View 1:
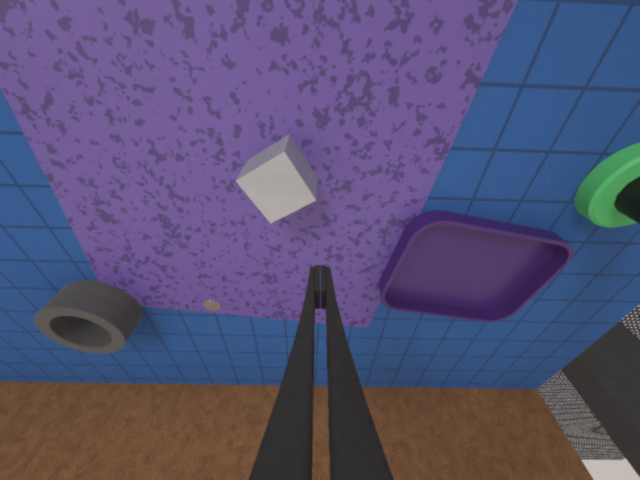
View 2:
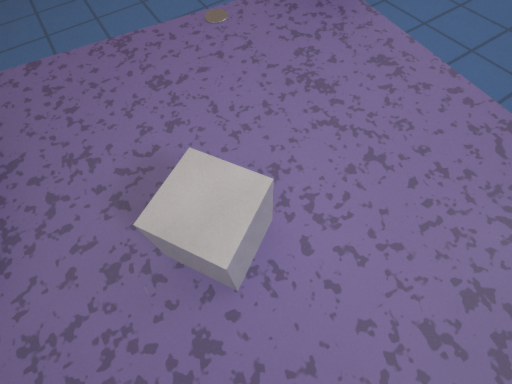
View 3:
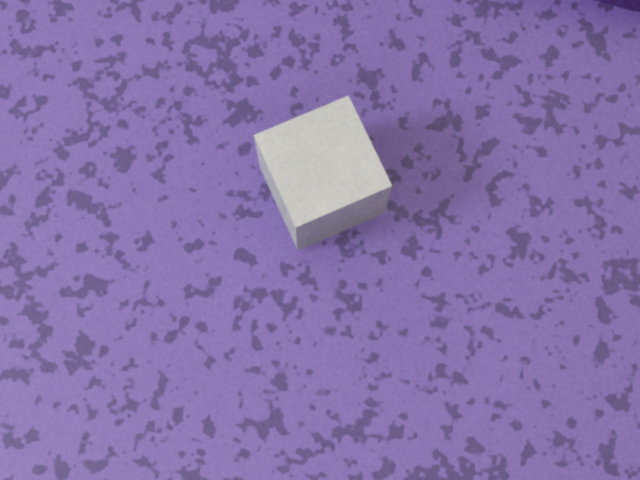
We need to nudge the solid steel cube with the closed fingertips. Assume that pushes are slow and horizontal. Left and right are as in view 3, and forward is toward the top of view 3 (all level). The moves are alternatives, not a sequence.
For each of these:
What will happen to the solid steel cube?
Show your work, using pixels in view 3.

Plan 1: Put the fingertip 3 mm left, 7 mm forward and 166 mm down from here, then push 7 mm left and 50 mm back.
Center of mass: (322, 176)
Path: (279, 100) to (266, 189)
Looking along the push, its line passes 28 mm right of the center of mass.
Pushing on the right turns it counterclockwise.
Answer: It slides, and turns counterclockwise by about 35° (seen from above).

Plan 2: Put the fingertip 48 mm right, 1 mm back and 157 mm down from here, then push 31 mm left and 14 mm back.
Center of mass: (322, 176)
Path: (376, 107) to (317, 132)
Looking along the push, its line passes 24 mm right of the center of mass.
Pushing on the right turns it counterclockwise.
Answer: It slides, and turns counterclockwise by about 30° (seen from above).

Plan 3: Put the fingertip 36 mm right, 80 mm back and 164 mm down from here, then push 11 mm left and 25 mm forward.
Center of mass: (322, 176)
Path: (354, 259) to (332, 211)
Looking along the push, its line passes 1 mm left of the center of mass.
That leaves almost no lever to turn it.
Answer: It slides along with almost no turn.

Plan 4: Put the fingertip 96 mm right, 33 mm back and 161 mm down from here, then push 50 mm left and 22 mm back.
Center of mass: (322, 176)
Path: (469, 168) to (373, 210)
Looking along the push, its line passes 25 mm left of the center of mass.
Pushing on the left turns it clockwise.
Answer: It slides, and turns clockwise by about 15° (seen from above).

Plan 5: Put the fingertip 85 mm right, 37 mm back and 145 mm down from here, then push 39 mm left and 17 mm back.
Center of mass: (322, 176)
Path: (452, 167) to (374, 200)
Looking along the push, its line passes 24 mm left of the center of mass.
Pushing on the left turns it clockwise.
Answer: It slides, and turns clockwise by about 15° (seen from above).
